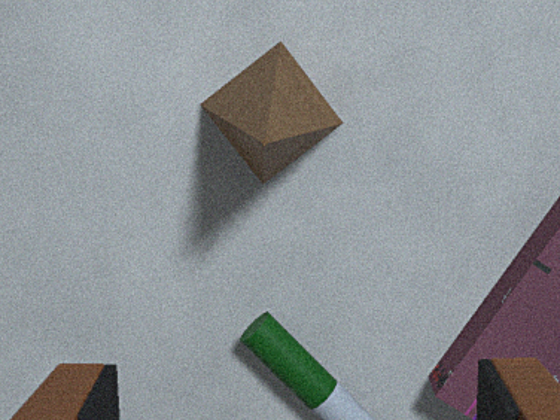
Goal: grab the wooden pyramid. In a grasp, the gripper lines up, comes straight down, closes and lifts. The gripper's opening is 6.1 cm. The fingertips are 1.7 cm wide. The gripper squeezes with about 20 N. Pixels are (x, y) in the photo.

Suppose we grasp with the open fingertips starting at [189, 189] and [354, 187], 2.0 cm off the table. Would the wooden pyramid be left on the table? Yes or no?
Yes
